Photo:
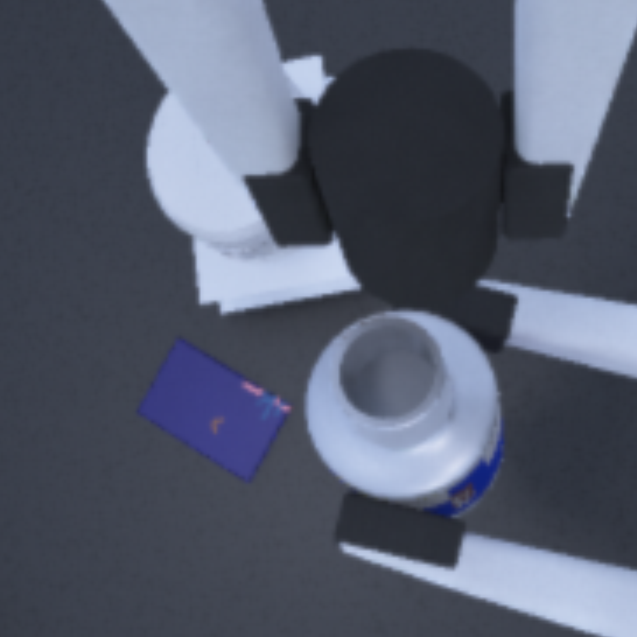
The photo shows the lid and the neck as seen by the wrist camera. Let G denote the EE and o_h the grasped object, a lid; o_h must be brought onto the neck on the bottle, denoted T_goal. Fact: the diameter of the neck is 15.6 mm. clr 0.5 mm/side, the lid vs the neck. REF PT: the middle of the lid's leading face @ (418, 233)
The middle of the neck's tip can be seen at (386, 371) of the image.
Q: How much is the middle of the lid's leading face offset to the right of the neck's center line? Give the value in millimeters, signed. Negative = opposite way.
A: 9.6

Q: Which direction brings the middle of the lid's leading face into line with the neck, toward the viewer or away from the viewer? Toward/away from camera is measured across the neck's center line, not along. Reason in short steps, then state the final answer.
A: Leading end at (418, 233), neck at (386, 371)
Gap along the axis ≈ 10.7 mm
Pushed straight on, it lands at (426, 265)
Its miss has a component of 88.0 px away from the viewer
Scale that way ≈ 7.05 px/mm
Offset = 88.0 / 7.05 = 12.5 mm
=> toward

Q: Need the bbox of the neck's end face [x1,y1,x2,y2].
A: [329, 316, 445, 429]

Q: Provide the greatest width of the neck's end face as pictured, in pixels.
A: 118

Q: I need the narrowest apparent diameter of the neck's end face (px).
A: 112

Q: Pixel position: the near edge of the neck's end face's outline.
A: (405, 426)

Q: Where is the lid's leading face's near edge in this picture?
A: (443, 305)

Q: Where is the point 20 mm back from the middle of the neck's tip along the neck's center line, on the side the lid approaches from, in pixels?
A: (364, 322)

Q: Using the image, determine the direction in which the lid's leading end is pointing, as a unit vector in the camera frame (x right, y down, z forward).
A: [-0.02, 0.30, 0.95]

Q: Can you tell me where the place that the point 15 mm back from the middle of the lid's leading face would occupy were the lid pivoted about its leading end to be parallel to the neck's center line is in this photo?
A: (405, 181)

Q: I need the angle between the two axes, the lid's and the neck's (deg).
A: 4
